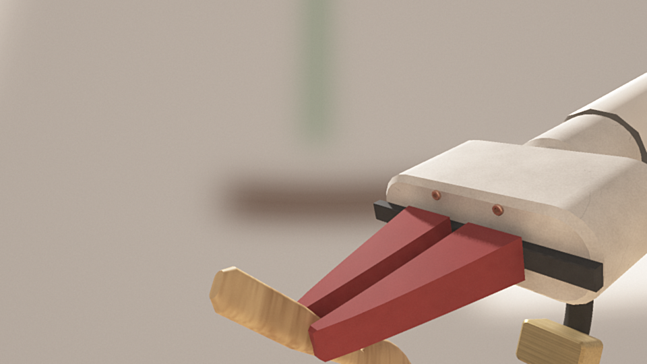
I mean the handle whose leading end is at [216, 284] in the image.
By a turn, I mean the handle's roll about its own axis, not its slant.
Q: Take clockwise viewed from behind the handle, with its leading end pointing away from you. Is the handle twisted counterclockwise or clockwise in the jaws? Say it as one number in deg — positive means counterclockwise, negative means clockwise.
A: -29.9

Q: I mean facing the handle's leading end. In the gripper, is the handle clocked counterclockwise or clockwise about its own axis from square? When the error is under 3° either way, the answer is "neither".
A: Counterclockwise

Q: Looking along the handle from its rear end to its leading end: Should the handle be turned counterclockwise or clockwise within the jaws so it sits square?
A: Counterclockwise

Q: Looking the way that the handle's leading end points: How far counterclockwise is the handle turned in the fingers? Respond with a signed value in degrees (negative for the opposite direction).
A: -29.9
